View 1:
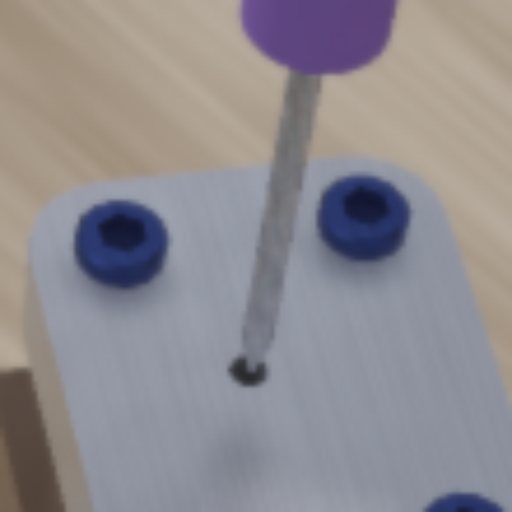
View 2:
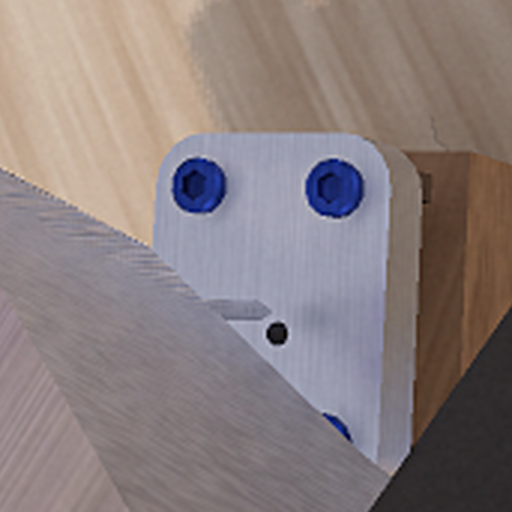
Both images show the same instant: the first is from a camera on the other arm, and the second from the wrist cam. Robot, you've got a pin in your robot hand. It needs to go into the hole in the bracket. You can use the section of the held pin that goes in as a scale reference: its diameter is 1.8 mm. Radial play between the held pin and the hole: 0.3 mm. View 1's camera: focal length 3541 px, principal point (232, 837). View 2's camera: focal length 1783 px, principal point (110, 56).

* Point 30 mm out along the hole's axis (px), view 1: (313, 12)
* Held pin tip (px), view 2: (271, 311)
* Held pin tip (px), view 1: (251, 370)
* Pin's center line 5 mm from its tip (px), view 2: (245, 310)
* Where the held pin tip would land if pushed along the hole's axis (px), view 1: (246, 399)
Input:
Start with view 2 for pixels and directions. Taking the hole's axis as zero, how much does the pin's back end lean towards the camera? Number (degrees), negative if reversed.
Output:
-1
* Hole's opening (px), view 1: (248, 370)
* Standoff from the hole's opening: 2.7 mm
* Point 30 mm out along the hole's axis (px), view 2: (110, 319)
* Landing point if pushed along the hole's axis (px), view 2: (284, 313)
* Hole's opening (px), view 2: (277, 333)
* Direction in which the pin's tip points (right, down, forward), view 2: [0.55, 0.14, 0.82]
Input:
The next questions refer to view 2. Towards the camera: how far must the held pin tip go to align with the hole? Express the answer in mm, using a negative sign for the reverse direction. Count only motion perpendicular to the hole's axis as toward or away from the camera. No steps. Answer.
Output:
-0.6
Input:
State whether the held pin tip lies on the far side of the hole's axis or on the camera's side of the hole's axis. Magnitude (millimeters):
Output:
0.6 mm to the camera's side
